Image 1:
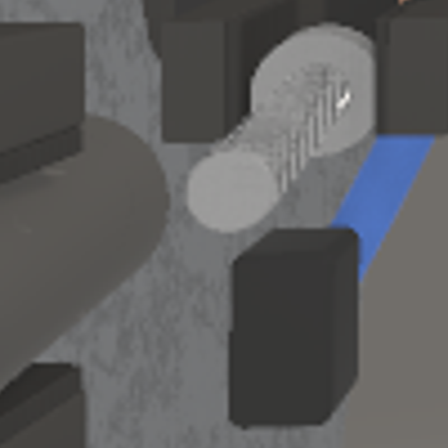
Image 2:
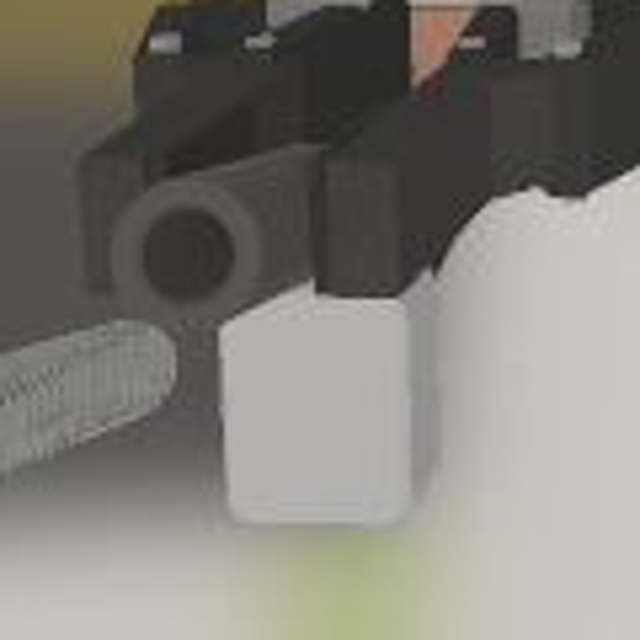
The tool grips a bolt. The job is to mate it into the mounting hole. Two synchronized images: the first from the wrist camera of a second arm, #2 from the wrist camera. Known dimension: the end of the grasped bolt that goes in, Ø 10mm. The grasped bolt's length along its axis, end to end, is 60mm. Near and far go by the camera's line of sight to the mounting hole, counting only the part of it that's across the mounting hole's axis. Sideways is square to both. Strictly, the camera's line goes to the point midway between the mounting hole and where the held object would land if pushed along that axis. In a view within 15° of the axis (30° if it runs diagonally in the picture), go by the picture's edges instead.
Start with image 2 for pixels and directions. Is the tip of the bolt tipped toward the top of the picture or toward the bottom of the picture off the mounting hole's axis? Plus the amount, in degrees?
Down, 4 degrees
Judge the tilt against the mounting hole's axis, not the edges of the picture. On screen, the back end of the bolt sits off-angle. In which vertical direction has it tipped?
Up
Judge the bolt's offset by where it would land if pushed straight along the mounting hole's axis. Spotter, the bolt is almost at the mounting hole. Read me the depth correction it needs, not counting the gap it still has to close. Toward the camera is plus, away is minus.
-2.7 mm
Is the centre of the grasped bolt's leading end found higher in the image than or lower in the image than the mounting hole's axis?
Lower
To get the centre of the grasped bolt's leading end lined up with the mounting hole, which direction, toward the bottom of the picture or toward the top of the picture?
Up
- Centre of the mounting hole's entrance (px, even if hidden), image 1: (69, 204)
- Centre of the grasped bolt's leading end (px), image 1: (229, 192)
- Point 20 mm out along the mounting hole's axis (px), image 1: (150, 151)
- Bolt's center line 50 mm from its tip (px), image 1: (315, 97)
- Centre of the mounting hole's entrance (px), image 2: (184, 255)
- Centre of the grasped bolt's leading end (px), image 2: (131, 367)
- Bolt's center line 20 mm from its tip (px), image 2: (19, 407)
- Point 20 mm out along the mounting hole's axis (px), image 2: (95, 289)
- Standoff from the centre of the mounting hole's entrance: 23.9 mm
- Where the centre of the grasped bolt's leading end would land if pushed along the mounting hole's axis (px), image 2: (234, 317)
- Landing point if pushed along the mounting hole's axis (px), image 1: (147, 263)
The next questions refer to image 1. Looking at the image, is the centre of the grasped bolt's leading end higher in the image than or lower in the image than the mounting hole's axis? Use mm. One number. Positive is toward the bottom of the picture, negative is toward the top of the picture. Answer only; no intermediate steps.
+6.1
